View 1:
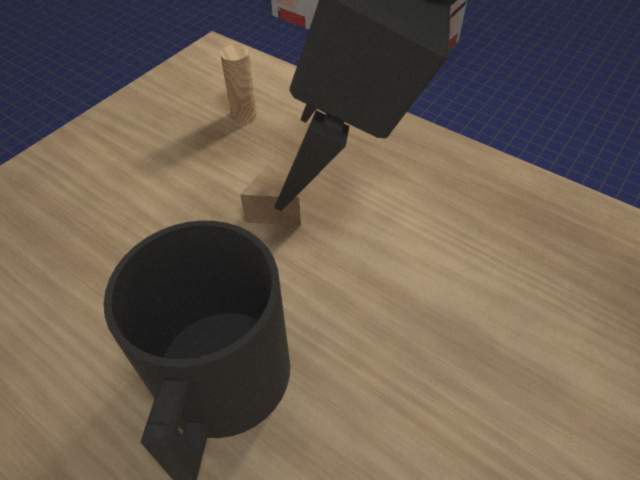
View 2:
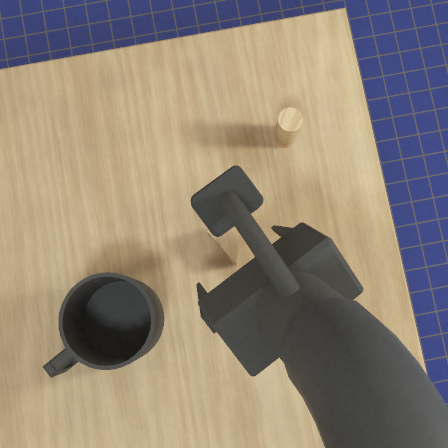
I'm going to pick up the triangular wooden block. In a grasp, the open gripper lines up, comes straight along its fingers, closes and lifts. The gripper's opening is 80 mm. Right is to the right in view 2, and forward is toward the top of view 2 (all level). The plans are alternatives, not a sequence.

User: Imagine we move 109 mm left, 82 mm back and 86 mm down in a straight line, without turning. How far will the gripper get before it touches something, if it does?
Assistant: About 51 mm

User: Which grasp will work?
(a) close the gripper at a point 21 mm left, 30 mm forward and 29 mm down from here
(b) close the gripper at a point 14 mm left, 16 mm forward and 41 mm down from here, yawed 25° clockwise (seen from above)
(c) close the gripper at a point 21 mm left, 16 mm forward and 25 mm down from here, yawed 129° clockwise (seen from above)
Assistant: (b)

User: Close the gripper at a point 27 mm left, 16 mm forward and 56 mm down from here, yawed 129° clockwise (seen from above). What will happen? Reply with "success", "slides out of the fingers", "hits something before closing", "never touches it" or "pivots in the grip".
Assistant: hits something before closing

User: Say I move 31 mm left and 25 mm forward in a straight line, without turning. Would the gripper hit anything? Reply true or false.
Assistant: false

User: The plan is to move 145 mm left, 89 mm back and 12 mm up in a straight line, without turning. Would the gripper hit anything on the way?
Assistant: Yes

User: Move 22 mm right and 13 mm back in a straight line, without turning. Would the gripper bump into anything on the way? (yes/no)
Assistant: no
